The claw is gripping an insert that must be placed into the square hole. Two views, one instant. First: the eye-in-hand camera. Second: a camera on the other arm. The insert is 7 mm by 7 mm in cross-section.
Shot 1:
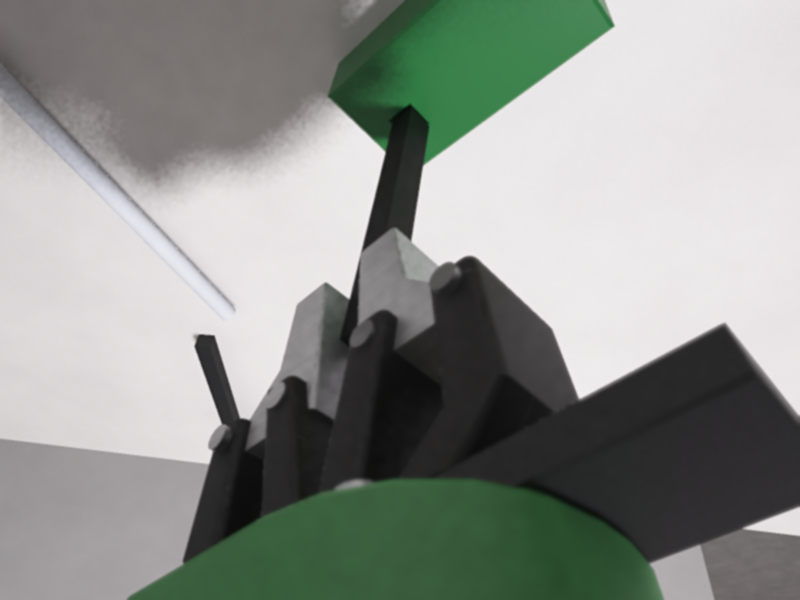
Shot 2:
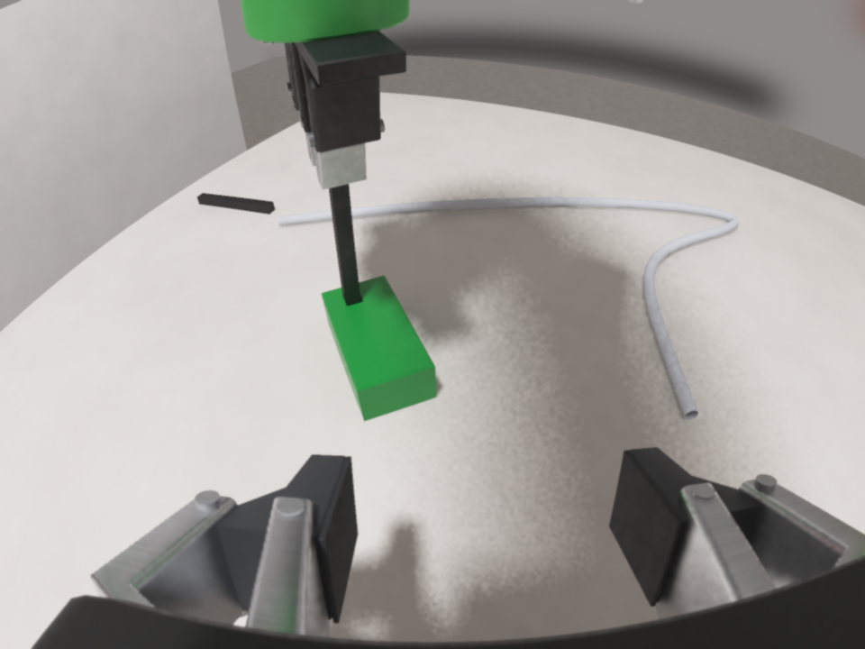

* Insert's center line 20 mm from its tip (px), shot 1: (402, 165)
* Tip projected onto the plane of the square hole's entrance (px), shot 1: (411, 123)
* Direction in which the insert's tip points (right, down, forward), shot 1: [0.11, -0.70, 0.71]
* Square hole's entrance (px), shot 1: (409, 122)
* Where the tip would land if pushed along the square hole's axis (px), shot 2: (351, 299)
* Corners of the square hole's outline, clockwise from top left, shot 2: (343, 296), (358, 292), (363, 301), (347, 305)
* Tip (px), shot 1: (410, 124)
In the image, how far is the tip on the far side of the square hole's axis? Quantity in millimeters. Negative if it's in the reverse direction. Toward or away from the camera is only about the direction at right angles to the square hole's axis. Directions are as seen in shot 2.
-0.1
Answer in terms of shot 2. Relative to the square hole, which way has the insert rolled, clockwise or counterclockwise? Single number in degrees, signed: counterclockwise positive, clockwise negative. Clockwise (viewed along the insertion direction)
0
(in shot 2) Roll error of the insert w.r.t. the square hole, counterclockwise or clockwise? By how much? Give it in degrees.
0°
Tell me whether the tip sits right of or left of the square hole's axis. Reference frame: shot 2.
Left
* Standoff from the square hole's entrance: 0.3 mm
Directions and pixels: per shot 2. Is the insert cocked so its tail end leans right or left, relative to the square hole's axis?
Right
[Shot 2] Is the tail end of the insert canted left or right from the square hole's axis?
Right
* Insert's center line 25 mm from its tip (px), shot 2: (346, 253)
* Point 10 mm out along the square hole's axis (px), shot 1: (406, 142)
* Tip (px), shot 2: (351, 298)
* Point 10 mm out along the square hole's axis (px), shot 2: (350, 281)
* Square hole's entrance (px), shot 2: (353, 298)
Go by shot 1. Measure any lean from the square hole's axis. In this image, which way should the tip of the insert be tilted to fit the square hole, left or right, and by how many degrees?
Left, 2 degrees
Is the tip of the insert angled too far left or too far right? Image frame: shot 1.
Too far right
